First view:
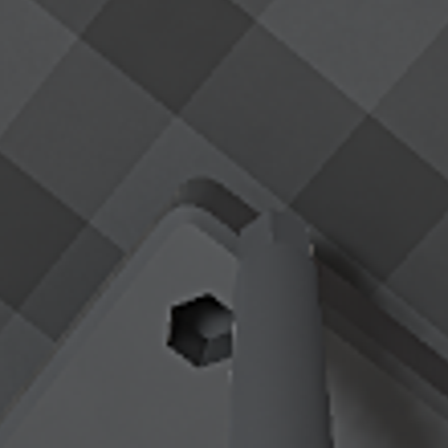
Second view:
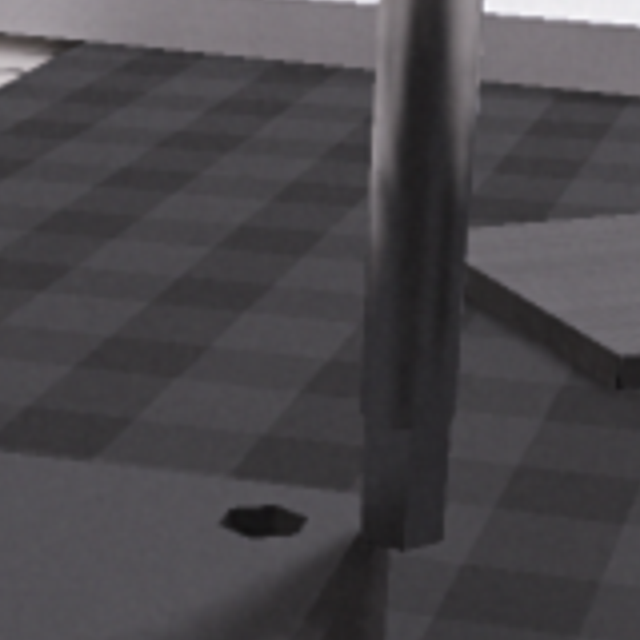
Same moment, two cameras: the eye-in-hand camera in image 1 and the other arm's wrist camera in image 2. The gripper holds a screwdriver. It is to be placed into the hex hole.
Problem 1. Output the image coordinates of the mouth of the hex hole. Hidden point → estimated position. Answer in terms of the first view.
[203, 331]

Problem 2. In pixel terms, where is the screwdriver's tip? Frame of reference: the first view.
[276, 244]

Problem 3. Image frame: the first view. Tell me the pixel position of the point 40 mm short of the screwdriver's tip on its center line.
[280, 432]

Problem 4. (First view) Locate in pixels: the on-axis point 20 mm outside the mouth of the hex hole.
[177, 412]

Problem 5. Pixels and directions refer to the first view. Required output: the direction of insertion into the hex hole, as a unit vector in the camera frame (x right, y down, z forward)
[0.04, -0.38, 0.93]

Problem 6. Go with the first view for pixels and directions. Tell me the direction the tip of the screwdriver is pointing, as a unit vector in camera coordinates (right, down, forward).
[-0.03, -0.41, 0.91]

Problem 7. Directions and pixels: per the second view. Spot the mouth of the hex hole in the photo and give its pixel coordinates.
[263, 521]

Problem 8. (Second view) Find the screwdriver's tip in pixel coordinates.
[400, 533]

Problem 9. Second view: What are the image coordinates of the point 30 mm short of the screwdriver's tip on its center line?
[423, 137]

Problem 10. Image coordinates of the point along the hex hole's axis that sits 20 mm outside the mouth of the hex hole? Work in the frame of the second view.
[272, 263]

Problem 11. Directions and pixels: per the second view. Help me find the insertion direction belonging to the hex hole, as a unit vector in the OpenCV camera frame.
[0.01, 0.90, 0.43]

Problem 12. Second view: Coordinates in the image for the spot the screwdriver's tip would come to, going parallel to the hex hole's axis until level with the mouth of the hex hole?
[400, 538]

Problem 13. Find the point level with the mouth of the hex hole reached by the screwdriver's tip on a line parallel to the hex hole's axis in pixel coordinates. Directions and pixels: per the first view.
[276, 243]

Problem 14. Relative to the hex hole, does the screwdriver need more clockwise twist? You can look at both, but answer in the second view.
Yes.

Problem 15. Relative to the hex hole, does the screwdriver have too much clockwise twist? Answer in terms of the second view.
No.

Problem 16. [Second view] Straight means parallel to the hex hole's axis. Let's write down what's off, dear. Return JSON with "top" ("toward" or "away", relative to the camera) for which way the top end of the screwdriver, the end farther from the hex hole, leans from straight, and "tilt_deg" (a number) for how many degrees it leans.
{"top": "toward", "tilt_deg": 5}

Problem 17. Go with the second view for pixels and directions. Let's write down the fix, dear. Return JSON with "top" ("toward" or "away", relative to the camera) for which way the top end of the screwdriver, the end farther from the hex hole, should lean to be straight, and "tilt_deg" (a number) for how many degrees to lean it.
{"top": "away", "tilt_deg": 5}

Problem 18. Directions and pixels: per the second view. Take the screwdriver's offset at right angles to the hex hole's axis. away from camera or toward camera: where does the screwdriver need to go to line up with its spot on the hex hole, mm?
away from camera, 2 mm

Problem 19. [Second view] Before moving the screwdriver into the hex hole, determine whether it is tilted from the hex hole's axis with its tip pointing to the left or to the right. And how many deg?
0 degrees
